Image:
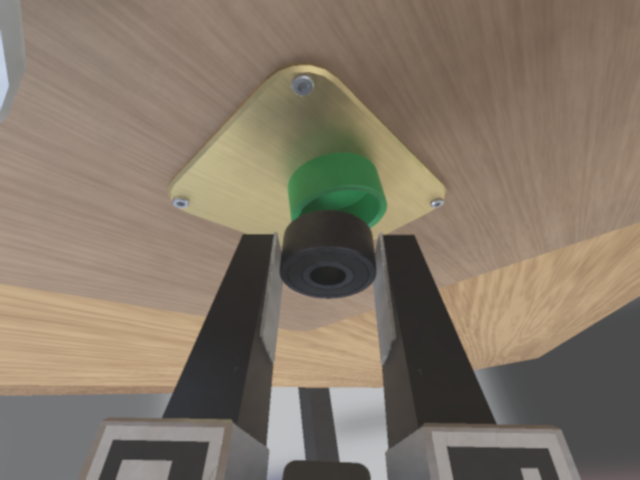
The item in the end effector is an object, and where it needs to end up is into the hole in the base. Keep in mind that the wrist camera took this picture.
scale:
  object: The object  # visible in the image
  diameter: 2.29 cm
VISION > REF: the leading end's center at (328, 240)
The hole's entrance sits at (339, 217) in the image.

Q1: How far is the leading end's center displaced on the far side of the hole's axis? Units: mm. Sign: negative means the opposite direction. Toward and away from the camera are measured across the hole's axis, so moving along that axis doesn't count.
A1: -6.6
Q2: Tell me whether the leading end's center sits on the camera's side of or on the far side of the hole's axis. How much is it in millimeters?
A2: Camera's side, 6.6 mm
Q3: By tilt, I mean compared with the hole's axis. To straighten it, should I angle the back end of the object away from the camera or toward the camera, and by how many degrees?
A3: Away from the camera, 11 degrees
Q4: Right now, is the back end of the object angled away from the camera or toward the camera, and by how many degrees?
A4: Toward the camera, 11 degrees
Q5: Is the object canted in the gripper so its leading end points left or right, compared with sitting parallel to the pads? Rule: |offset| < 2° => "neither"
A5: neither
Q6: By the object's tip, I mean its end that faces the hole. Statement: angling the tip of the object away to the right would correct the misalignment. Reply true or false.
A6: false
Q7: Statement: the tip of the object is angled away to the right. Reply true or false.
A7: true
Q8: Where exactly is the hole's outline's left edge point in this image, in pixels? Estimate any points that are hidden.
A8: (299, 225)
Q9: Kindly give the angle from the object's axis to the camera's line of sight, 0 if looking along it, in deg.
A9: 52°
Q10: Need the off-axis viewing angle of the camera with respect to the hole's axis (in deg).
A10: 58°
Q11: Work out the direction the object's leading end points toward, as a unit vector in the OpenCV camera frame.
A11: [0.02, -0.78, 0.63]
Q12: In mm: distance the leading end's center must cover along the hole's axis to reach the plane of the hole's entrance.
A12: 10.5 mm
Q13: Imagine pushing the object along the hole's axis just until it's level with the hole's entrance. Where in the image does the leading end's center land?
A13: (321, 207)
